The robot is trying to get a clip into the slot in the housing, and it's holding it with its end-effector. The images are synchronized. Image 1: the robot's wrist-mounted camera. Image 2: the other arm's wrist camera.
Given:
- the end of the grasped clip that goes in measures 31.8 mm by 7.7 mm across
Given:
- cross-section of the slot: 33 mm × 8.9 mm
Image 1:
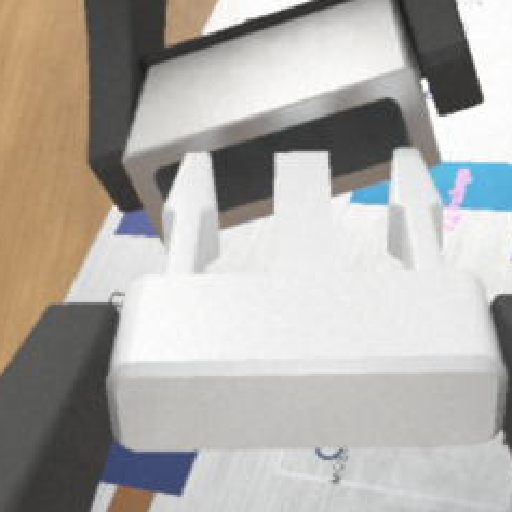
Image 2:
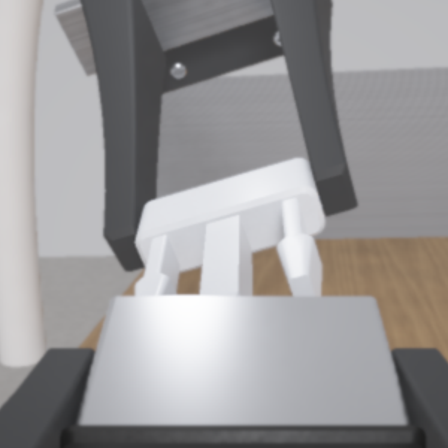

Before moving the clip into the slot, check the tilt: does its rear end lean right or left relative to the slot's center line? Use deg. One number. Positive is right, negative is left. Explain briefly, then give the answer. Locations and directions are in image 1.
Leading end at (302, 178)
30 mm back along its center line: (305, 328)
If it were straight, that would be at (305, 328)
The difference has a component of 0.5 px left
At about 10.06 px/mm, that's 0.5 / 10.06 = 0.0 mm
Its rear end leans asin(0.0 / 30) = 0° that way
=> 0

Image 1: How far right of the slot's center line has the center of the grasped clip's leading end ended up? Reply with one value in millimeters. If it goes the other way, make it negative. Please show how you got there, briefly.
Leading end at (302, 178), slot at (282, 162)
Gap along the axis ≈ 5.3 mm
Pushed straight in, it lands at (301, 157)
Its miss has a component of 19.8 px right
Scale that way ≈ 7.81 px/mm
Offset = 19.8 / 7.81 = 2.5 mm
=> 2.5

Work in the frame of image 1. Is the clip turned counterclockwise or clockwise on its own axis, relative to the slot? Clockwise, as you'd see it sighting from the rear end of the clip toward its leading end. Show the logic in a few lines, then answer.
Across its leading end, its midline runs from (186, 180) to (418, 175)
Matched to the slot, that would run from (194, 210) to (413, 144)
So it's rolled about 18° clockwise
=> clockwise
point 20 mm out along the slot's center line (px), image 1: (281, 248)
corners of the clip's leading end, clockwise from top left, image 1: (184, 153), (419, 148), (417, 202), (188, 207)
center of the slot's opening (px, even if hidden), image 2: (243, 336)
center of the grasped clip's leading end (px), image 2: (226, 317)
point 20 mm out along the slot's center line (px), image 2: (243, 268)
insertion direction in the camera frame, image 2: [0.00, 0.50, -0.87]
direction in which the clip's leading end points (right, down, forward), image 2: [0.00, 0.50, -0.87]
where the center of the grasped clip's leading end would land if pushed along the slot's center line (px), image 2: (225, 337)

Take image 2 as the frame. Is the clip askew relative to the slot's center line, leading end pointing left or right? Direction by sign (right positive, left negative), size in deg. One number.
0
